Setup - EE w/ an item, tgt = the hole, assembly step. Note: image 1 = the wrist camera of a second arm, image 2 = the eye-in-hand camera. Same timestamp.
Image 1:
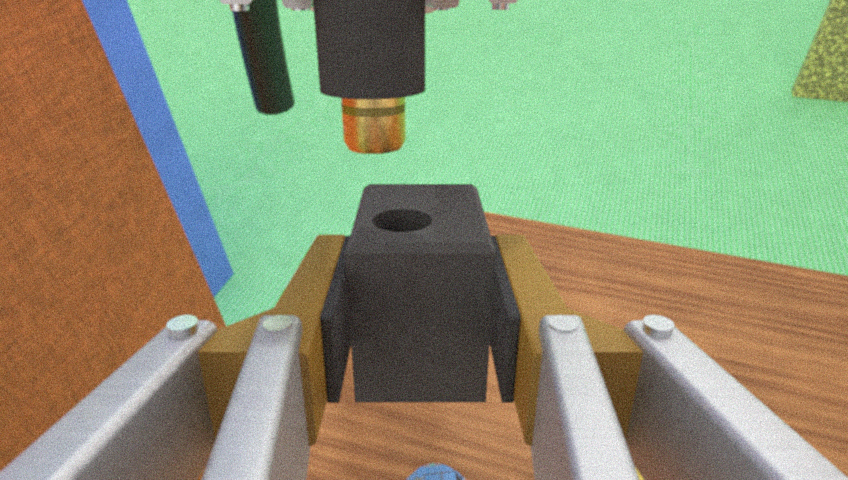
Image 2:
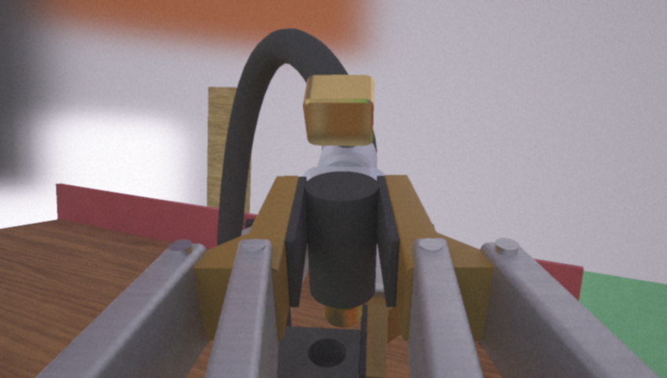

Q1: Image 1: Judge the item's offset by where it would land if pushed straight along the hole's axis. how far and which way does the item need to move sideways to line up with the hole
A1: 5 mm right
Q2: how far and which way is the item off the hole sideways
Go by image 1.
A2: 5 mm left
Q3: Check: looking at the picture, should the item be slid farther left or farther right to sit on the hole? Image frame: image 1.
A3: Farther right
